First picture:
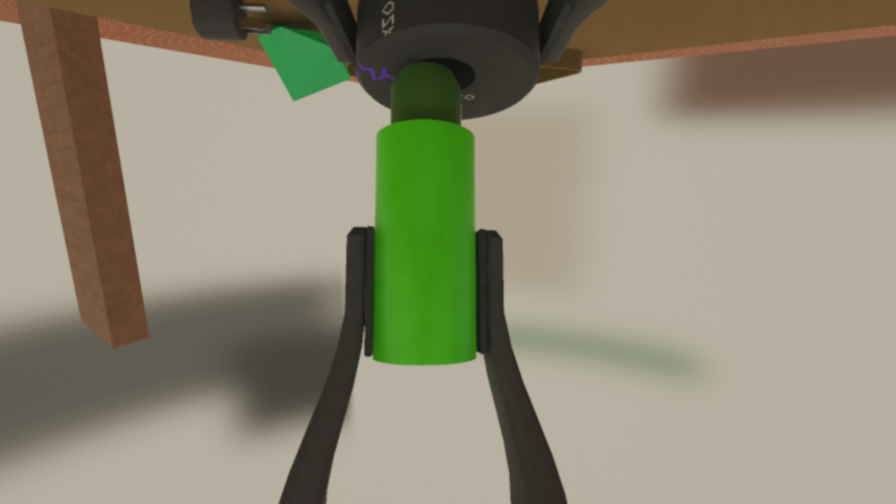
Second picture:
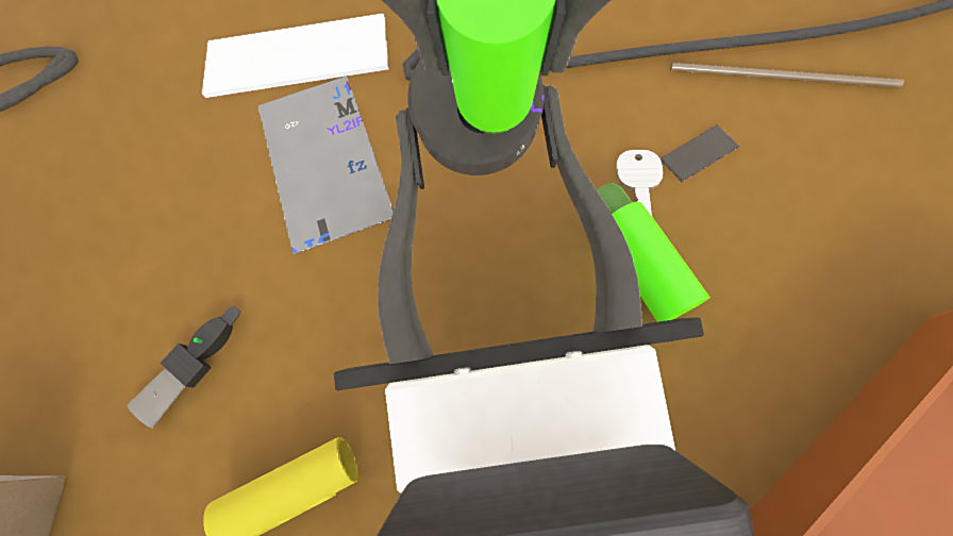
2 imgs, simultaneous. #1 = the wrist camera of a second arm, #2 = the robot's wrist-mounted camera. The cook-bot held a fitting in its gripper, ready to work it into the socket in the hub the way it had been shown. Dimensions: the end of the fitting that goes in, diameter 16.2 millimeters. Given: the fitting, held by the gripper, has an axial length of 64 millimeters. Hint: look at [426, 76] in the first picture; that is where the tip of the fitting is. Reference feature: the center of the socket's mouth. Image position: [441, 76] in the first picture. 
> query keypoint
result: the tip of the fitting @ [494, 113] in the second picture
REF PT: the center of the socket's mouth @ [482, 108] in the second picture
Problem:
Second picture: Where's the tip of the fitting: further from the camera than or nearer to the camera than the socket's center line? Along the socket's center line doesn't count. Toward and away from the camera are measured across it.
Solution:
Nearer
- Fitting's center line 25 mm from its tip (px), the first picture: [425, 182]
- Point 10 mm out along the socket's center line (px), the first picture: [441, 116]
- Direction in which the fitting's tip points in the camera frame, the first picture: [0.00, -1.00, 0.10]
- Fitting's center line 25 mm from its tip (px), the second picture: [494, 78]
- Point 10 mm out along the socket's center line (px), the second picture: [481, 95]
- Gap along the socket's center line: 1.5 mm
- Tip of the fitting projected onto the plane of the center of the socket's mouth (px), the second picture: [494, 114]
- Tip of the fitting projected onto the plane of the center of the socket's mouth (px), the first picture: [426, 70]
